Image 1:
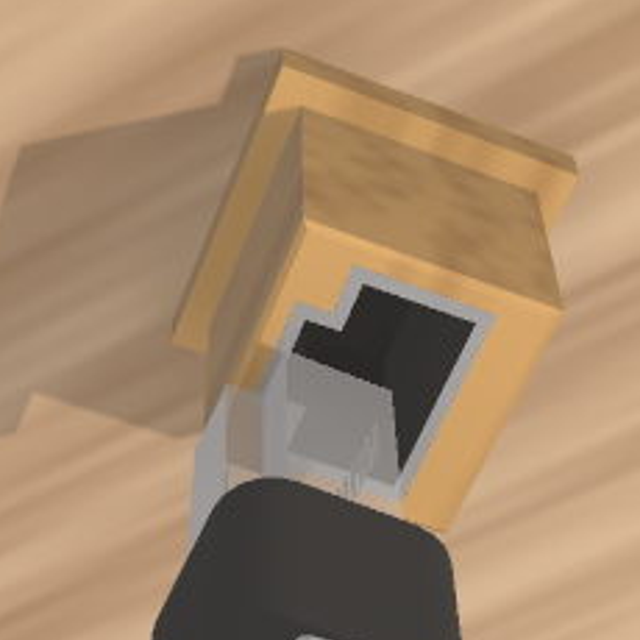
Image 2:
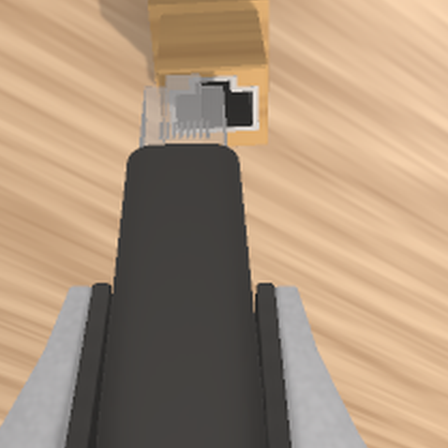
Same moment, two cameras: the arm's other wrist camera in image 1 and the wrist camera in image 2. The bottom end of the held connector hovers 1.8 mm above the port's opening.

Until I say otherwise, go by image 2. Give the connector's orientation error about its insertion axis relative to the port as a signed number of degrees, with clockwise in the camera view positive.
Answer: 3°
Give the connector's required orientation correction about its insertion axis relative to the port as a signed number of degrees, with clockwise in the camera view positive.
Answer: -3°
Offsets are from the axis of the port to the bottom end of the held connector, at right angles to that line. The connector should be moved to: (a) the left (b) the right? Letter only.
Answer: b
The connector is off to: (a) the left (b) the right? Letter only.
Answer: a
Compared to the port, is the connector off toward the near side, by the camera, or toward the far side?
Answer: Toward the near side, 3.2 mm.
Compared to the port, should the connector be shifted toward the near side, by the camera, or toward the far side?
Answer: Toward the far side, 3.2 mm.
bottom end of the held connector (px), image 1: (297, 447)
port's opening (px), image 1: (379, 388)
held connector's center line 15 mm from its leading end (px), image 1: (300, 600)
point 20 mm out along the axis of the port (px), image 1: (394, 591)
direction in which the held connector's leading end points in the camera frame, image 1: [-0.01, -0.59, 0.81]
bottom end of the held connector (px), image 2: (184, 102)
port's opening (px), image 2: (214, 110)
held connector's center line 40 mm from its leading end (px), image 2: (182, 381)
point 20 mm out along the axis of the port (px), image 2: (220, 215)
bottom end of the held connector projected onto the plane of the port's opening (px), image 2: (184, 95)
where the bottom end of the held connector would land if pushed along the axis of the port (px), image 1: (297, 431)
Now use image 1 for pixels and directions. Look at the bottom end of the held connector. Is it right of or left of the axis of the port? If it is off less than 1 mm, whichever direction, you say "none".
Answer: left
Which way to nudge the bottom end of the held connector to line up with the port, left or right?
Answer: right
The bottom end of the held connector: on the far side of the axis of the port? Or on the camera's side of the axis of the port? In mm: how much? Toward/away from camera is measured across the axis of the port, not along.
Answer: far side, 2.7 mm
